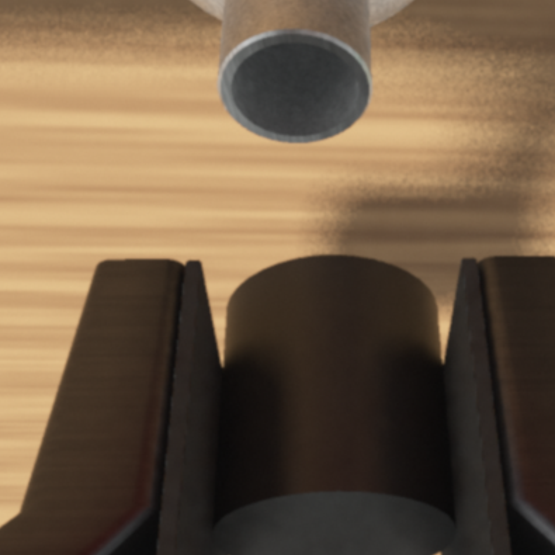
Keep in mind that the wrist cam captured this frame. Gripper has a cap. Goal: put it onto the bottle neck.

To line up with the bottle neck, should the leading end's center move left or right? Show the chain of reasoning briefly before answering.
Leading end at x=332, y=313, bottle neck at x=295, y=92
Gap along the axis ≈ 9.7 mm
Pushed straight on, it lands at x=331, y=213
Its miss has a component of 36.4 px right
Scale that way ≈ 13.26 px/mm
Offset = 36.4 / 13.26 = 2.7 mm
Answer: left
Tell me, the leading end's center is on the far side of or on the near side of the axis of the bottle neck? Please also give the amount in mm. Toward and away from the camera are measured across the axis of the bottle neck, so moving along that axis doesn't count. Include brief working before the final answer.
Leading end at x=332, y=313, bottle neck at x=295, y=92
Gap along the axis ≈ 9.7 mm
Pushed straight on, it lands at x=331, y=213
Its miss has a component of 120.3 px to the far side
Scale that way ≈ 9.0 px/mm
Offset = 120.3 / 9.0 = 13.4 mm
Answer: far side, 13.4 mm
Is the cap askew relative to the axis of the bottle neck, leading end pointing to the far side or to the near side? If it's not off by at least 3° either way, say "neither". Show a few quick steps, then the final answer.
If it were straight, the cap would be seen about 57° from end-on
It's seen about 58° from end-on
Its tail end leans 58 - 57 = 1° to the far side, so its leading end points to the near side
Answer: neither
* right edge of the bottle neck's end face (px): x=372, y=93
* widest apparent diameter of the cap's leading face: 210 px
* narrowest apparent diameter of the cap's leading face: 113 px
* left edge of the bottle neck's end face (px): x=217, y=90
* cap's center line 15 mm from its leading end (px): x=334, y=503
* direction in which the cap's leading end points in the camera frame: [-0.03, -0.83, 0.56]
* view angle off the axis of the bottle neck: 44°
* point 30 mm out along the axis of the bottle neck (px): x=286, y=499
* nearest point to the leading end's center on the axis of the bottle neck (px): x=293, y=199
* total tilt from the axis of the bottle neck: 1°
